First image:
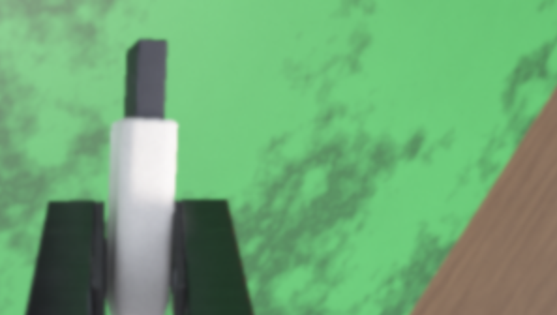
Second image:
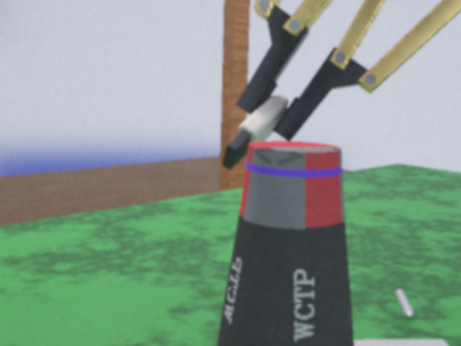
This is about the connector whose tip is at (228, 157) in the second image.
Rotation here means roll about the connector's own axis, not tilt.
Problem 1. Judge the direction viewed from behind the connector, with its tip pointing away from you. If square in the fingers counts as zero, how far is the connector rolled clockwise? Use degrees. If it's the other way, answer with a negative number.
10
